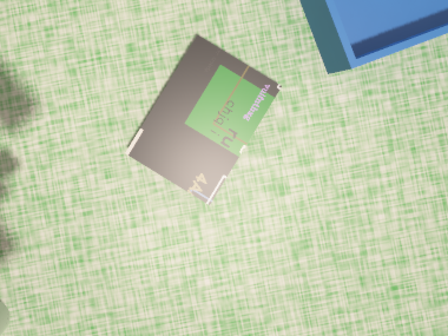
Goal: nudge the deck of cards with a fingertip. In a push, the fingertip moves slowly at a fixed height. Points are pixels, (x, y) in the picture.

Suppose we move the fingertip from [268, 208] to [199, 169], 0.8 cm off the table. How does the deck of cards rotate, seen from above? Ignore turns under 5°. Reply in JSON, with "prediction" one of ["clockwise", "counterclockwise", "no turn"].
{"prediction": "clockwise"}
